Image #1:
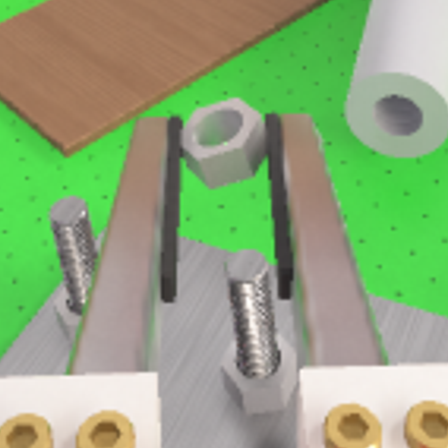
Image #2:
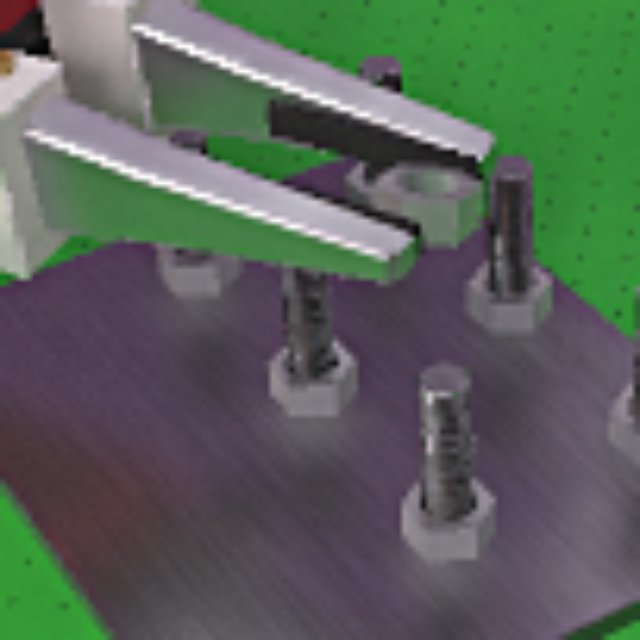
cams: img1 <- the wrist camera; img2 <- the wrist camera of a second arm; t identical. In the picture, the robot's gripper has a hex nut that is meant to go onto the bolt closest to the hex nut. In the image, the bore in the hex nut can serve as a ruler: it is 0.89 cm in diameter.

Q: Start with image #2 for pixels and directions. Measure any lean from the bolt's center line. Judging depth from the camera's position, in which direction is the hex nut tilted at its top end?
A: Away from the camera's position

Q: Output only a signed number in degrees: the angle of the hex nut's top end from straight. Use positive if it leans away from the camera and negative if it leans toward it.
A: 11

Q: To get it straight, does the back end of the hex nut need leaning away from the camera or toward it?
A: Toward the camera

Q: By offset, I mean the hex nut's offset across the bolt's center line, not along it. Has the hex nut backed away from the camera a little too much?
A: Yes

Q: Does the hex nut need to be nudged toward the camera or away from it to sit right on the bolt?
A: Toward it

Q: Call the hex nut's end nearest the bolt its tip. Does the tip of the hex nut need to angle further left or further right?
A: Further right

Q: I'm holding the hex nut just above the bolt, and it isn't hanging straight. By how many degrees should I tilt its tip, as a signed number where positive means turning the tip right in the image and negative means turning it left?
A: 6°

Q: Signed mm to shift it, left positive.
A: -2 mm

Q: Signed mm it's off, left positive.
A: 2 mm
